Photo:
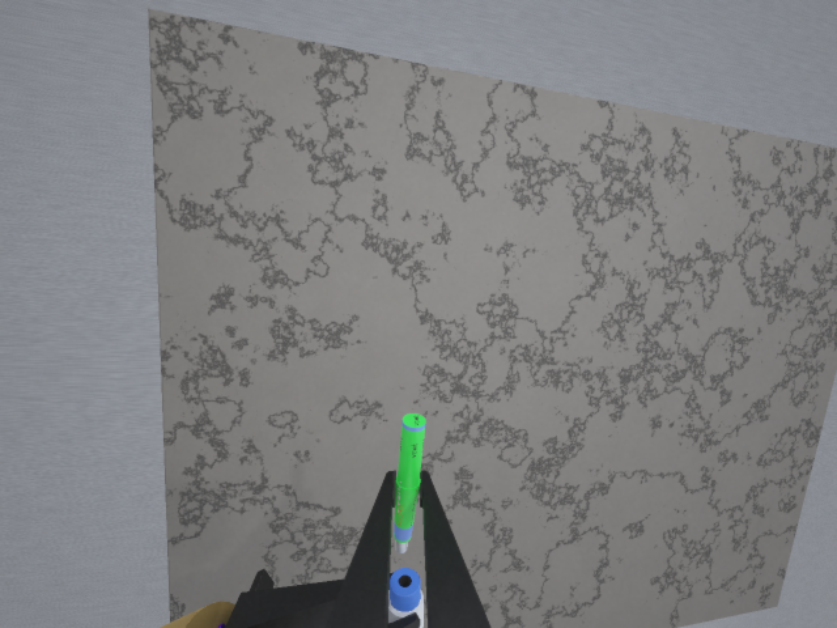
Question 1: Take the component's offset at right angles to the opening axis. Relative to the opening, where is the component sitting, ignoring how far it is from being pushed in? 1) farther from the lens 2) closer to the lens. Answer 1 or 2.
2
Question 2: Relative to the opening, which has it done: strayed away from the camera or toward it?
toward
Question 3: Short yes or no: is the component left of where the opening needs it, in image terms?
Yes
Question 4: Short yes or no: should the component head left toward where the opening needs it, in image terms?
No
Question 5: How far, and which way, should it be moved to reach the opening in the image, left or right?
2 mm right
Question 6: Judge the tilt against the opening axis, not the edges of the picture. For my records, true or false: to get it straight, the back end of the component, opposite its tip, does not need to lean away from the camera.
False
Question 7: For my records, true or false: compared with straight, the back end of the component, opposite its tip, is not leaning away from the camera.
True
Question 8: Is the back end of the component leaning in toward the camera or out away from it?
toward
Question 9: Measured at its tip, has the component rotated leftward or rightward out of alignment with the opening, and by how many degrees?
Leftward, 5°
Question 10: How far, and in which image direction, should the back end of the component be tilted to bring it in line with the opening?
5° to the left
